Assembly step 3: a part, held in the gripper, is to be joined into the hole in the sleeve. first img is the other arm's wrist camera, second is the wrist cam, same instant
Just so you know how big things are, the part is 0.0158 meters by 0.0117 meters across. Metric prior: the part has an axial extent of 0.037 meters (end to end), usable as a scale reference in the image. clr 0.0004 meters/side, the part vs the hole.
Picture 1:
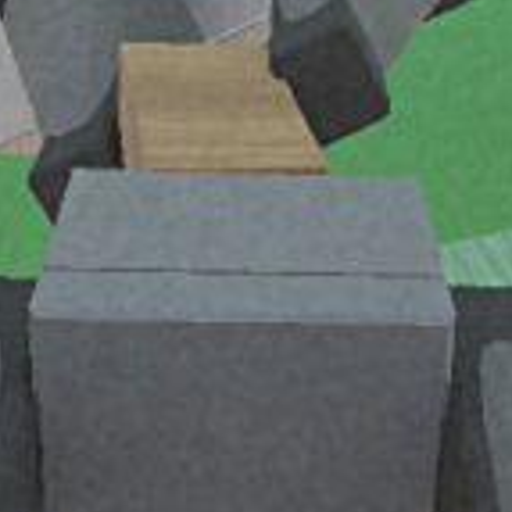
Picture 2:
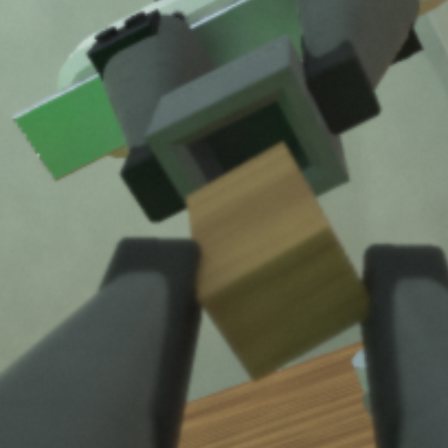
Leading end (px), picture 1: [237, 229]
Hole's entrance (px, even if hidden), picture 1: [246, 303]
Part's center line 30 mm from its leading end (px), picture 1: [200, 116]
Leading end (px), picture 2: [255, 202]
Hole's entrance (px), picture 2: [249, 159]
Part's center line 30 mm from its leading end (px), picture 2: [282, 281]
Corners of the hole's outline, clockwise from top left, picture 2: [184, 149], [276, 103], [312, 169], [223, 213]
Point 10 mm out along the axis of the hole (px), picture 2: [247, 181]
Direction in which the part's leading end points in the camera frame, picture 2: [-0.22, -0.34, 0.91]
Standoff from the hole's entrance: 17.3 mm
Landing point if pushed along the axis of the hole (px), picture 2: [257, 162]
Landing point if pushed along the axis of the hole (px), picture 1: [234, 315]
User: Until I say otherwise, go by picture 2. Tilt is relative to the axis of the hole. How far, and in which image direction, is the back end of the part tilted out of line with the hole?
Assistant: 7° to the right
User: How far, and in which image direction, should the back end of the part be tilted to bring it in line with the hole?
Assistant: 7° to the left
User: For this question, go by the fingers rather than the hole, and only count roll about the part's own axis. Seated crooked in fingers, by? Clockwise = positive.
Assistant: -31°
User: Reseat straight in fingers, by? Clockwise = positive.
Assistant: +31°
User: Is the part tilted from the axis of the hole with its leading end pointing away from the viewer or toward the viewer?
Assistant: Away
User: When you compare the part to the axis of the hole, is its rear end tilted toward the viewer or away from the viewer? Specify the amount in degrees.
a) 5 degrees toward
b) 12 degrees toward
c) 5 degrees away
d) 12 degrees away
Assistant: a
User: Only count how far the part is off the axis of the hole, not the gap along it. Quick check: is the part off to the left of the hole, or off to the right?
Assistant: It's off to the right.
